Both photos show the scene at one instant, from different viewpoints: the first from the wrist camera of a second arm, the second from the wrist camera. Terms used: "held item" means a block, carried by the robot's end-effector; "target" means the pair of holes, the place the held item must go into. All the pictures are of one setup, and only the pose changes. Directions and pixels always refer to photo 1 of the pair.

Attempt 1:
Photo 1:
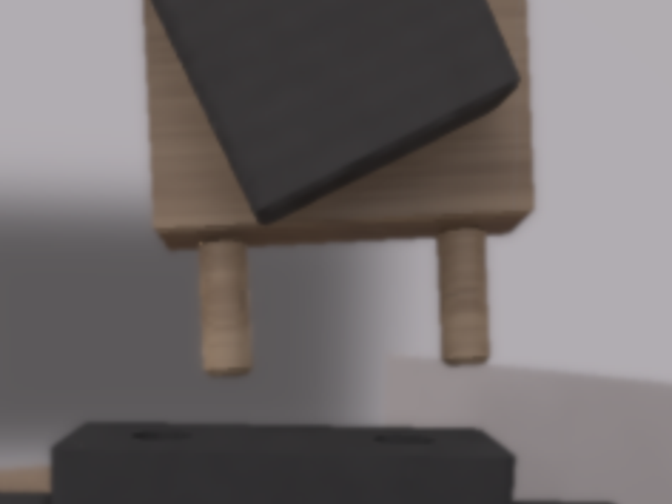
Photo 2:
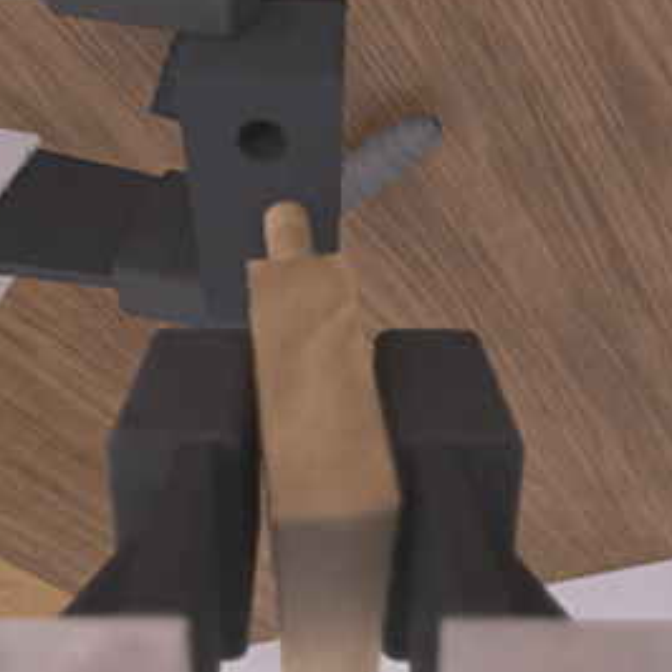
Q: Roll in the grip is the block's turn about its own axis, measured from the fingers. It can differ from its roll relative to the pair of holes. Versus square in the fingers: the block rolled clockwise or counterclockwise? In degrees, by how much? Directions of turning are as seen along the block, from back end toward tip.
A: 0 degrees
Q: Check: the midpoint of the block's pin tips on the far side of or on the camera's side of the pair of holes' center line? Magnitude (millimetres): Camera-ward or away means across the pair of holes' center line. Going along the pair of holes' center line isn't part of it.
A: 3.1 mm to the far side
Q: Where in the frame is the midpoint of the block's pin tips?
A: (347, 370)
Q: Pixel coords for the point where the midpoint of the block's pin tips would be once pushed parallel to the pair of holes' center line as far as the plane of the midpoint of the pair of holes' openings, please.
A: (345, 434)
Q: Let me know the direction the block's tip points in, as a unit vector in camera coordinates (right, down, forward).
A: [0.05, 1.00, 0.03]

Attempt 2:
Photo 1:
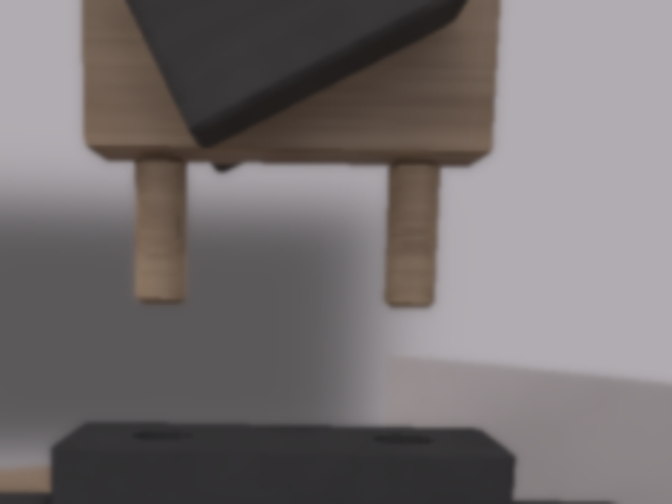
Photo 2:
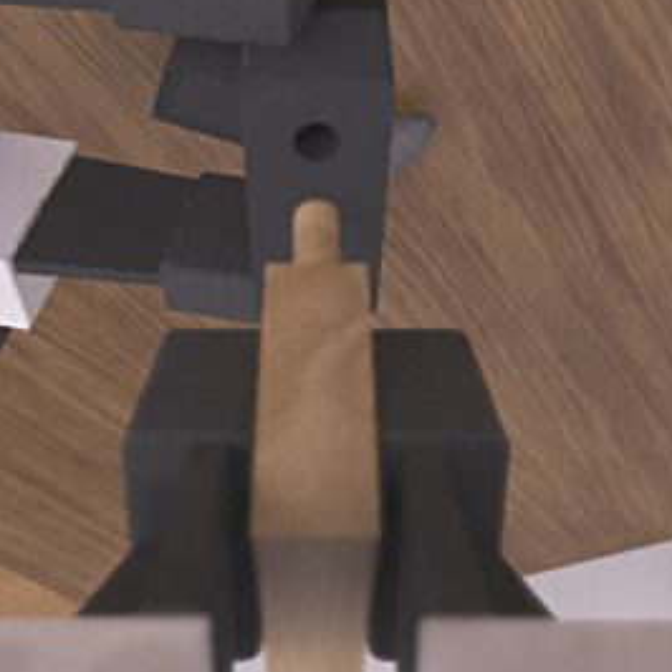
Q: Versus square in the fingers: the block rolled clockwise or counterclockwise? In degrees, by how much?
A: 0 degrees
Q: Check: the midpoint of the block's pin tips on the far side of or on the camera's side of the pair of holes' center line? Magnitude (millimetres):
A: 0.0 mm
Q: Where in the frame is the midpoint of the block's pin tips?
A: (285, 306)
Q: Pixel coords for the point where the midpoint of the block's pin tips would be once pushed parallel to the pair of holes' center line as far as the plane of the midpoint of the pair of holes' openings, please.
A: (283, 437)
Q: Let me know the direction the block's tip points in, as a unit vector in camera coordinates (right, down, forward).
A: [-0.02, 0.98, 0.19]

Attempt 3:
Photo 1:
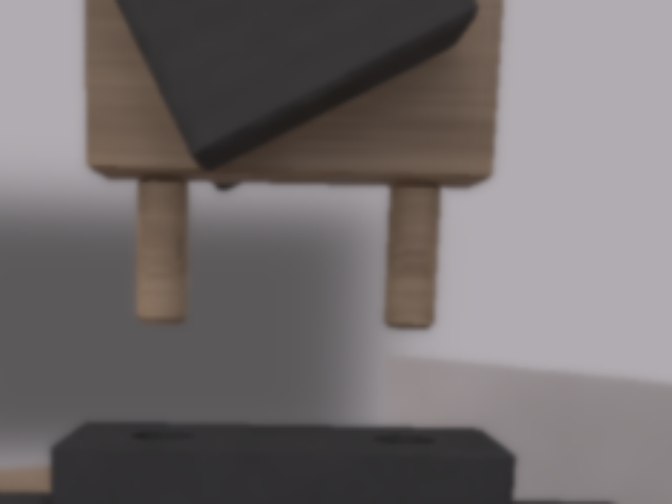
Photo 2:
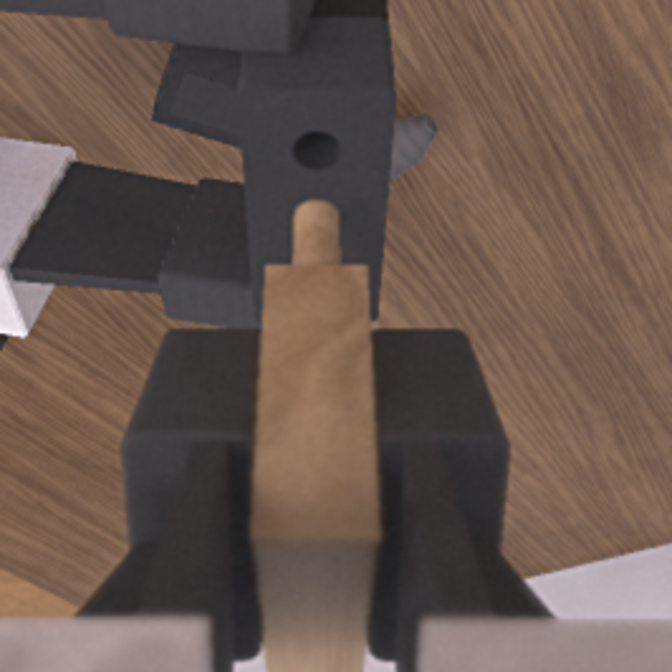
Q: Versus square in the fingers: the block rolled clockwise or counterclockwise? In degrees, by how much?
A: 0 degrees
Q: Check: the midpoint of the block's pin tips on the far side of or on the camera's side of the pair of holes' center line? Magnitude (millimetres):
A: 0.0 mm
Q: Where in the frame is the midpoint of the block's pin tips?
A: (285, 326)
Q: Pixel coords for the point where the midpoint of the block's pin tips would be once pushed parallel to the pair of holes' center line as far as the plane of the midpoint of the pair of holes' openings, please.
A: (283, 437)
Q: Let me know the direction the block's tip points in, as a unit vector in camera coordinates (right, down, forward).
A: [-0.02, 0.98, 0.19]

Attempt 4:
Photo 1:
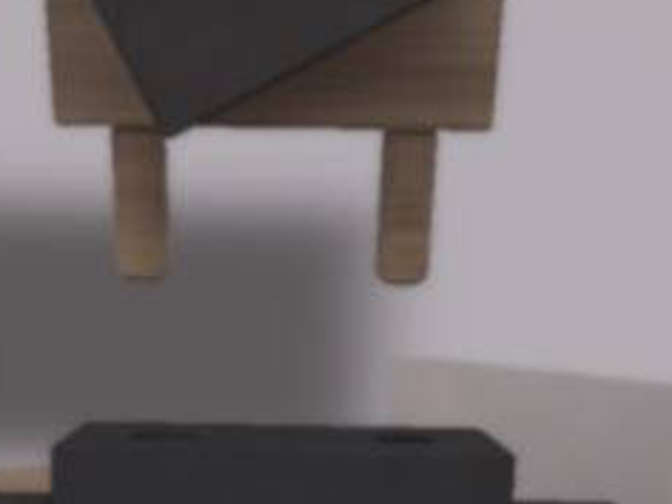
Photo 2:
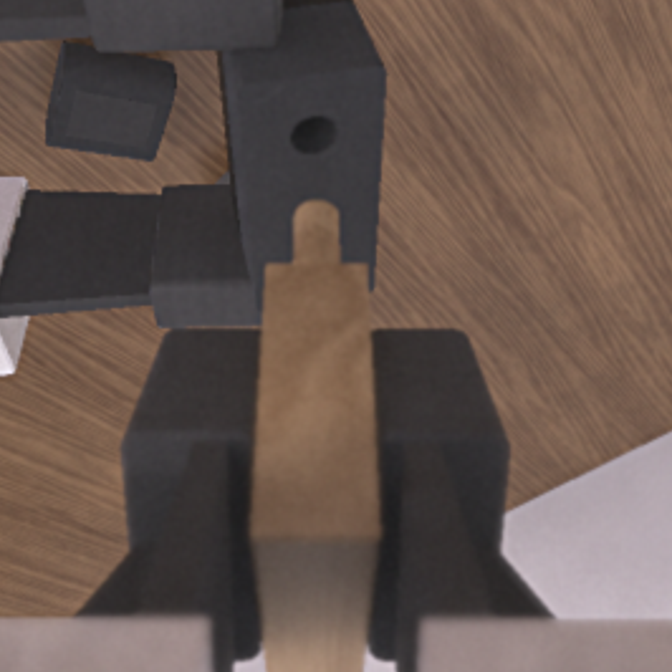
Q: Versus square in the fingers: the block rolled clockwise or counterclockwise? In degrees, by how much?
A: 0 degrees
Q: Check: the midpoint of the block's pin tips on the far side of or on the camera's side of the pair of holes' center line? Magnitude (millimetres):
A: 3.1 mm to the camera's side
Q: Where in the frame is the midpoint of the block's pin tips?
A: (272, 279)
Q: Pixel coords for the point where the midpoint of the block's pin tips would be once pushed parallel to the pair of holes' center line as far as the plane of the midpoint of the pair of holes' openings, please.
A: (270, 442)
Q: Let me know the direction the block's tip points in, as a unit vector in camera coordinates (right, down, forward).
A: [-0.01, 0.92, 0.40]
